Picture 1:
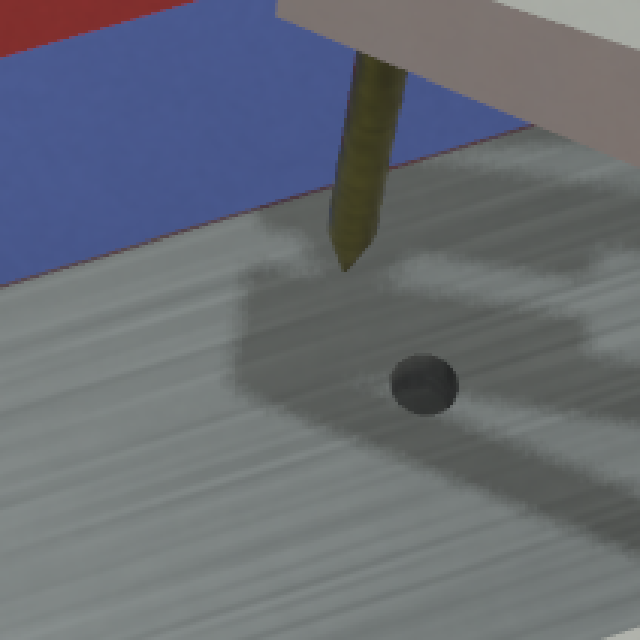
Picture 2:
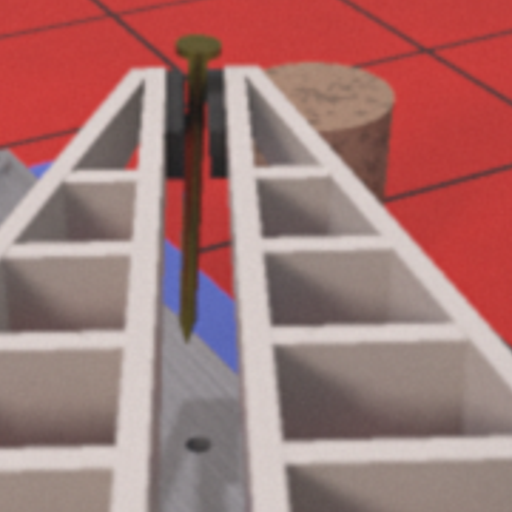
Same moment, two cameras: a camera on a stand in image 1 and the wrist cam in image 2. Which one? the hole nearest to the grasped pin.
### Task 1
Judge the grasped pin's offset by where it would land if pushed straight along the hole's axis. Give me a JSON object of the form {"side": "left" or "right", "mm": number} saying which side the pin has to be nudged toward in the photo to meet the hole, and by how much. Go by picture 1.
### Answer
{"side": "right", "mm": 4.4}
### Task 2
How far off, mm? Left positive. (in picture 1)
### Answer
4.4 mm
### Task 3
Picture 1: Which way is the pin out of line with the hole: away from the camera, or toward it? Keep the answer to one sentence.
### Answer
It is out of line toward the camera.
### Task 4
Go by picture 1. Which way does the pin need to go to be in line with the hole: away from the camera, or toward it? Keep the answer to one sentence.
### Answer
It needs to go away from the camera.
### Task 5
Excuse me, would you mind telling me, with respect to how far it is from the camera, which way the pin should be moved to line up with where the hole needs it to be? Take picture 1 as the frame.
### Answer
Farther from the camera
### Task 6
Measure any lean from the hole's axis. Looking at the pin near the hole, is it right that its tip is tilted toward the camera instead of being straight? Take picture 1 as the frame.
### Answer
Yes
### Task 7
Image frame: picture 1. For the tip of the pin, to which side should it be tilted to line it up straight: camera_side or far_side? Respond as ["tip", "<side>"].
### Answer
["tip", "far_side"]
